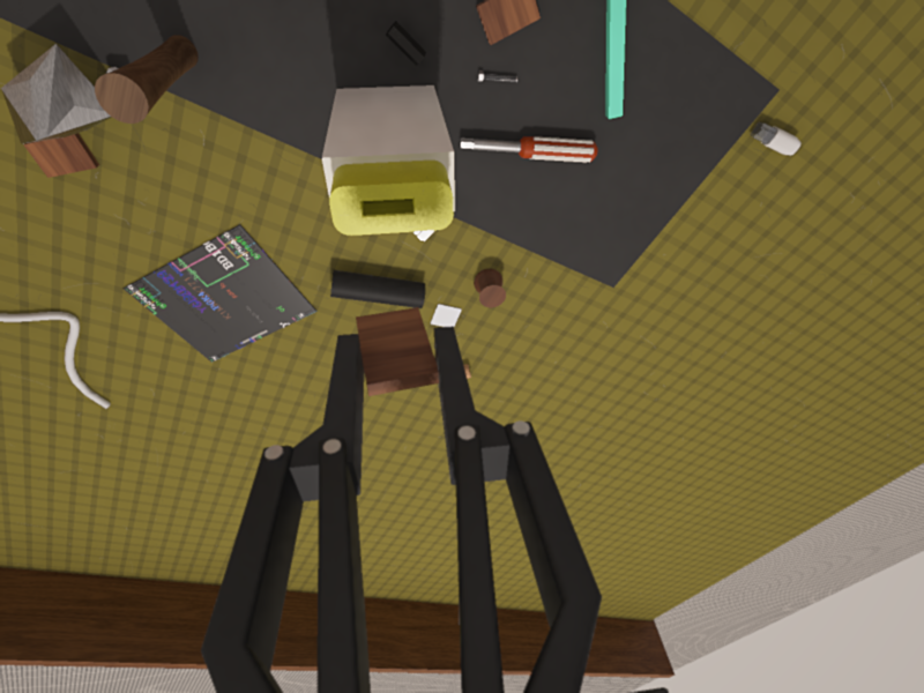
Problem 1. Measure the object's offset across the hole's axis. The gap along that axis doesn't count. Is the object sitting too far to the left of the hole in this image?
Yes
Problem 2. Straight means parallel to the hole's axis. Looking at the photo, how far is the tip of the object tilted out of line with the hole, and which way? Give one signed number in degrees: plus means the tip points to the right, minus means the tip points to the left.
-7°
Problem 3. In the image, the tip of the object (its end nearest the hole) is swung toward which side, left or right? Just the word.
left
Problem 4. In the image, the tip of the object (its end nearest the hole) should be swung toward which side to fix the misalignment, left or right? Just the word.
right
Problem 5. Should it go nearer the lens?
Yes
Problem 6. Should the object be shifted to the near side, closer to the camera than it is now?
Yes
